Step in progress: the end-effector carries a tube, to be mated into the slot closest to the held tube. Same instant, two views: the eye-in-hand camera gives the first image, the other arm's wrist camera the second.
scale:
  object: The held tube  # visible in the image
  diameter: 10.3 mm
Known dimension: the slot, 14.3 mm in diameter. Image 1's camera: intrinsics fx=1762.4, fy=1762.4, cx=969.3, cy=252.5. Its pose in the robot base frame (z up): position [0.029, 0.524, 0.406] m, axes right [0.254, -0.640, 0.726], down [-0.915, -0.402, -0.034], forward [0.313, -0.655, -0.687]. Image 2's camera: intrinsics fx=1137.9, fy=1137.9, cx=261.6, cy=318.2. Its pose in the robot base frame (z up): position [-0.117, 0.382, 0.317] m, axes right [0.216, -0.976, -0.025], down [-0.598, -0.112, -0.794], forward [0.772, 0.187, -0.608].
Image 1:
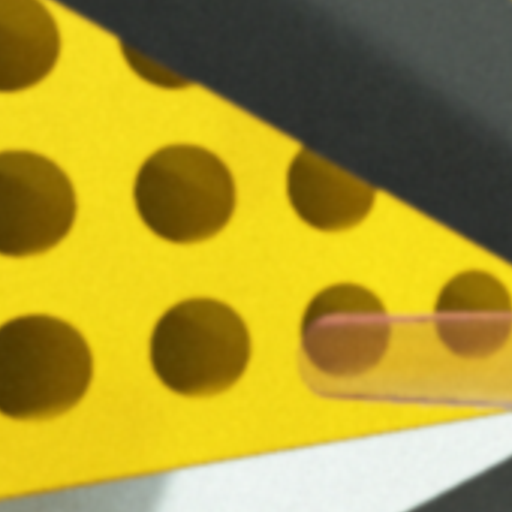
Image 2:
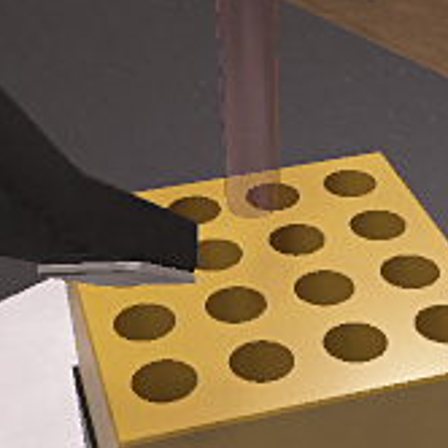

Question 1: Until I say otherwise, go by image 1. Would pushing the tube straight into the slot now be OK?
Yes. It's lined up and straight, so guide it straight in.

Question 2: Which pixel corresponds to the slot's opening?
(201, 347)

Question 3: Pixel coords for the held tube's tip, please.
(333, 357)

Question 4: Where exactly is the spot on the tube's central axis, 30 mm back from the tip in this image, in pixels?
(462, 359)

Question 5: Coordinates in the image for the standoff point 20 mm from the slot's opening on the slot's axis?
(266, 348)

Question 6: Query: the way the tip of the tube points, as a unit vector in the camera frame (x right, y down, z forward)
[-0.73, 0.03, 0.69]

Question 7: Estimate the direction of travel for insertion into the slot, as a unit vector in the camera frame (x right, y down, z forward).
[-0.73, 0.03, 0.69]

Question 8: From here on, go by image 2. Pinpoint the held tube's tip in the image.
(253, 205)

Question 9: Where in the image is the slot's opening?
(261, 361)

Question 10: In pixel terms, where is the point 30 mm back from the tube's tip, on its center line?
(248, 61)

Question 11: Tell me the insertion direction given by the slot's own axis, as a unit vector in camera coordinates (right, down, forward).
[0.03, 0.79, 0.61]

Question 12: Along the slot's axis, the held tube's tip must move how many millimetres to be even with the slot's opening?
40.0 mm

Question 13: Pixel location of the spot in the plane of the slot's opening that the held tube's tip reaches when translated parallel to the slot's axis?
(258, 364)

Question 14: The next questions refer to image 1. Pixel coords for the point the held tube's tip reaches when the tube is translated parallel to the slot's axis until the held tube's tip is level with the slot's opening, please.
(195, 355)

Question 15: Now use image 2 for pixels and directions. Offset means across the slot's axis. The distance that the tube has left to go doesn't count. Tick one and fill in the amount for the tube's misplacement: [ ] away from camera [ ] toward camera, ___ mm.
Toward camera, 1.1 mm
